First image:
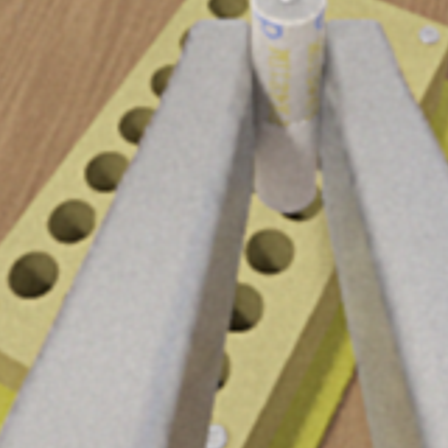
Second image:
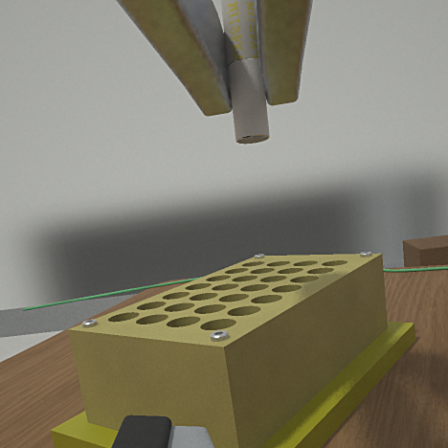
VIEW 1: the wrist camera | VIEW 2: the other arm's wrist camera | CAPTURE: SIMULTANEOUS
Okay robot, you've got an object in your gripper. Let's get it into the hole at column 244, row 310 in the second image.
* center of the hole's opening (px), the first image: (238, 307)
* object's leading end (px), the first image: (285, 188)
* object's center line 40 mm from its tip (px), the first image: (288, 17)
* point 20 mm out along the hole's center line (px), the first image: (234, 268)
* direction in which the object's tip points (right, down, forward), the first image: [0.00, 0.74, 0.67]
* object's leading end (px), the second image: (252, 140)
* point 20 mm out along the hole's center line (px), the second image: (235, 252)
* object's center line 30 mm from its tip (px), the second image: (242, 39)
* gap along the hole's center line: 0.0538 m
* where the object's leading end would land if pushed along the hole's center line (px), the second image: (273, 308)
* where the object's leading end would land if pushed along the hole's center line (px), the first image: (284, 310)

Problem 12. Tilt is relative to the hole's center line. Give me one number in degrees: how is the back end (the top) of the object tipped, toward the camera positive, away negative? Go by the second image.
-8°

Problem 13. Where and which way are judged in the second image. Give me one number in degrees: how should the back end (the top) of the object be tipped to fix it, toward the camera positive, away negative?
+8°

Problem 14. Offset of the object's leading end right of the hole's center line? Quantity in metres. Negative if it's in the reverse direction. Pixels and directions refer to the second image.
0.0099

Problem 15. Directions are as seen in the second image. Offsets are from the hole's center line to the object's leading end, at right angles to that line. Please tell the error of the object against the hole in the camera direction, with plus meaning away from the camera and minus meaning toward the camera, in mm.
-1.8 mm

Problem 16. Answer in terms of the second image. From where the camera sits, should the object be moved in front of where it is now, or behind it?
behind

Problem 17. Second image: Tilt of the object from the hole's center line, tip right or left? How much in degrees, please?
left, 1°

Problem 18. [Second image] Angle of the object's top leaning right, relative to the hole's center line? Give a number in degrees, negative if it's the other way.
1

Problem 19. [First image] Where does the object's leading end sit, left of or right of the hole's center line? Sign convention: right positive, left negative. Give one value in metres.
0.0100

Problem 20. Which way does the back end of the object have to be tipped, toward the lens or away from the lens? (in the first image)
Toward the lens

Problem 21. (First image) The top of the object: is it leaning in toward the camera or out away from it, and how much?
Out away from the camera, 8 degrees
